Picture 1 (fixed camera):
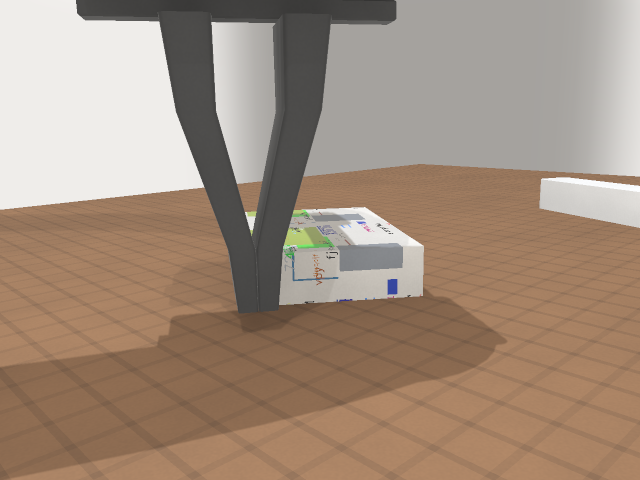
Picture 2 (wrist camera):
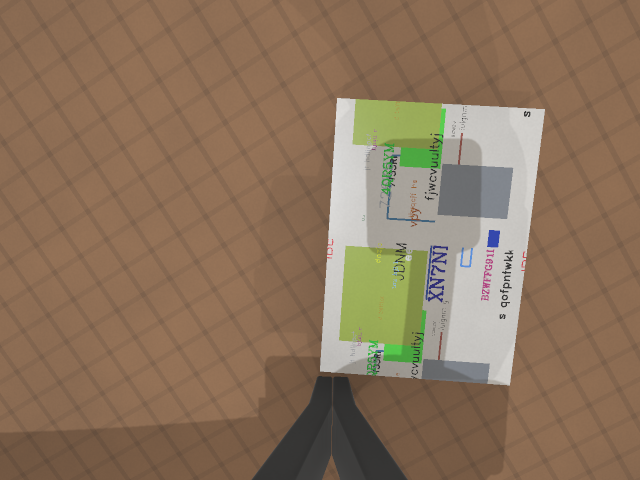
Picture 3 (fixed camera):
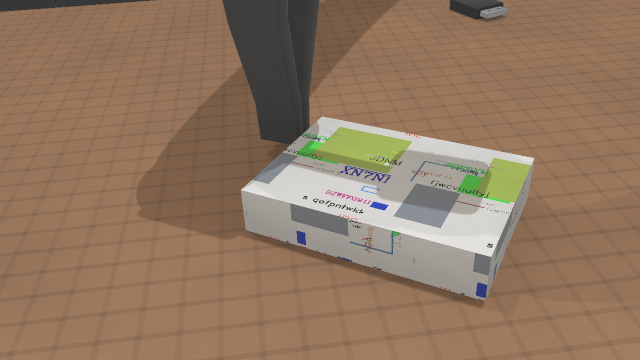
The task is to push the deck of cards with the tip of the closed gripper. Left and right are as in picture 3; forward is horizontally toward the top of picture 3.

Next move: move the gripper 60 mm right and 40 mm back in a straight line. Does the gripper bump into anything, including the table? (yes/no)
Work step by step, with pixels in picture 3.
Path of the gripper's tip: [285, 136] to [422, 176]
Height above the table: 8 mm to 8 mm
After 7 mm, a finger hits the deck of cards at [309, 128].
Answer: yes
